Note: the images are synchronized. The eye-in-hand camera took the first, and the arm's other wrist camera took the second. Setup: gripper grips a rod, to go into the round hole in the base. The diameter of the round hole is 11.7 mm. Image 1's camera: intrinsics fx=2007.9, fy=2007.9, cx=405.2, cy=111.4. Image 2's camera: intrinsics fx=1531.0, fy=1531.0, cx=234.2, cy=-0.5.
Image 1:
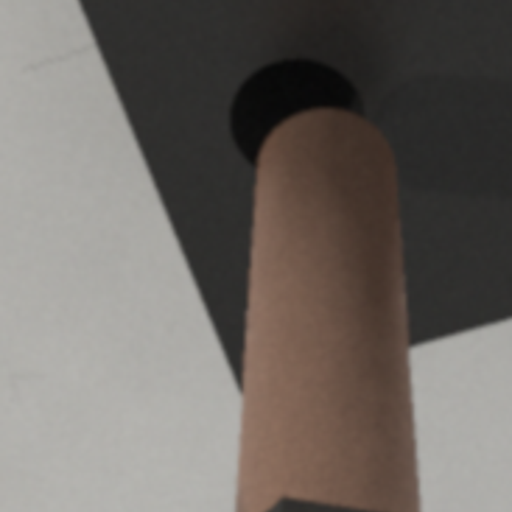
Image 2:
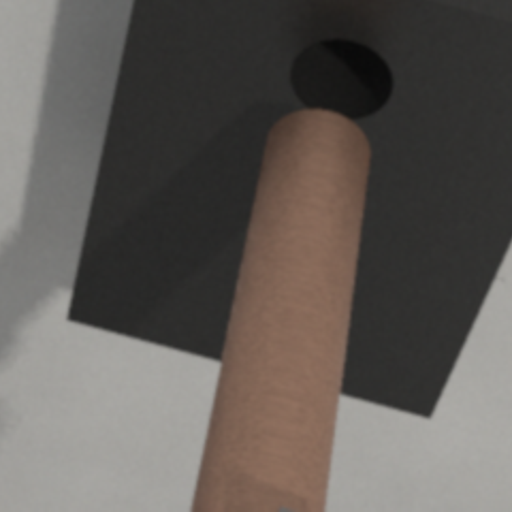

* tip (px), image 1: (326, 172)
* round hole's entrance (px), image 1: (297, 120)
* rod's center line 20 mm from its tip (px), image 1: (327, 292)
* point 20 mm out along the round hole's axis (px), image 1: (292, 231)
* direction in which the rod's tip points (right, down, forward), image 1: [-0.04, -0.41, 0.91]
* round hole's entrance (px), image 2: (341, 80)
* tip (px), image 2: (318, 149)
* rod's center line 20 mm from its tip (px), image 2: (295, 285)
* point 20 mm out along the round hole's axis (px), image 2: (320, 202)
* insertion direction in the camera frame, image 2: [0.16, -0.58, 0.80]
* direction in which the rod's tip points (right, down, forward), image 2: [0.15, -0.59, 0.79]
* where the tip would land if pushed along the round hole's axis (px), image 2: (328, 93)
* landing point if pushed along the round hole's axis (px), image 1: (327, 122)
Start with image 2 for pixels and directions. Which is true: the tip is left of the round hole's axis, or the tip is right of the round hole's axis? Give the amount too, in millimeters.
1.2 mm left
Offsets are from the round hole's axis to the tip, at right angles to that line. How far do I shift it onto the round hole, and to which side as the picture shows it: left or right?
1.2 mm to the right
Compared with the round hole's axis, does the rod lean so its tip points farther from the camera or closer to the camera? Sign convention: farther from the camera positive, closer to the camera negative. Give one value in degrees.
-0.7
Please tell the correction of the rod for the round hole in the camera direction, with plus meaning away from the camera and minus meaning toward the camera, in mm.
-2.3 mm
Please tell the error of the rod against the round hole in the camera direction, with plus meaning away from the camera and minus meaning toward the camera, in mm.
+2.3 mm
